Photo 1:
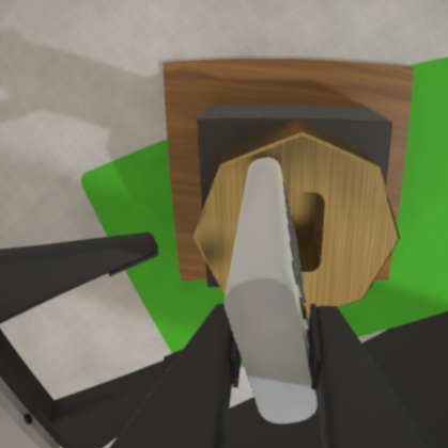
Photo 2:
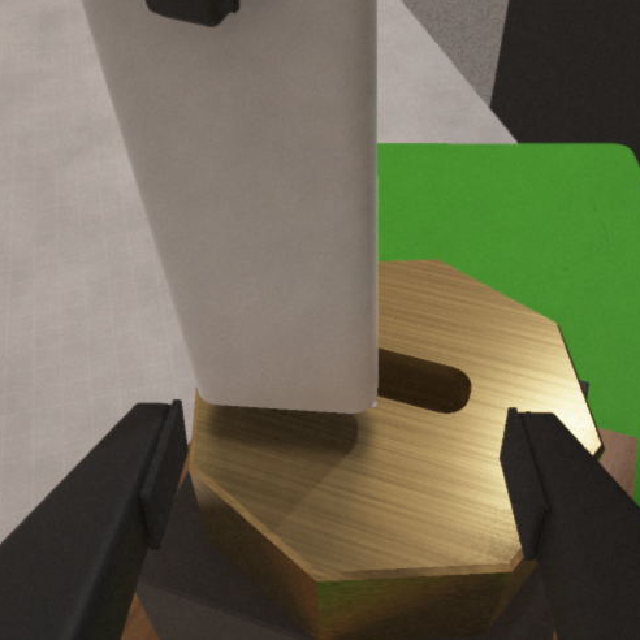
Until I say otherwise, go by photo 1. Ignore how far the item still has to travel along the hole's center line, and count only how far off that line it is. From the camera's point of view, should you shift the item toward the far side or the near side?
The far side
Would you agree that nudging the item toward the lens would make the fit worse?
Yes
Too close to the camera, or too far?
Too close.
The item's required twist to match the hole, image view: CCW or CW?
CW
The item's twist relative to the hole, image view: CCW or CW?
CCW
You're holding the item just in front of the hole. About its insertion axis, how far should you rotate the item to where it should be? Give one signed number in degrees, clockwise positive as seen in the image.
+13°
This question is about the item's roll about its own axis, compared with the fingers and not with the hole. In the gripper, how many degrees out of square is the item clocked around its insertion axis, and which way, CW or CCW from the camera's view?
13° CCW
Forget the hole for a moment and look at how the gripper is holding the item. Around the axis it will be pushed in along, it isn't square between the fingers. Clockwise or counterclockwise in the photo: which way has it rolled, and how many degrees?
counterclockwise, 13 degrees
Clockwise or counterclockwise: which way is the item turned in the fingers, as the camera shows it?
counterclockwise
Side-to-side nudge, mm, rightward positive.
14 mm
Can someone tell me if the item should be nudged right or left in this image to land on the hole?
It should be nudged right.
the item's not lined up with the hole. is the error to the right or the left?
to the left
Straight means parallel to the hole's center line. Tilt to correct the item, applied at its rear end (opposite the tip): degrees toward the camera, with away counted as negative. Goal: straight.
-3°
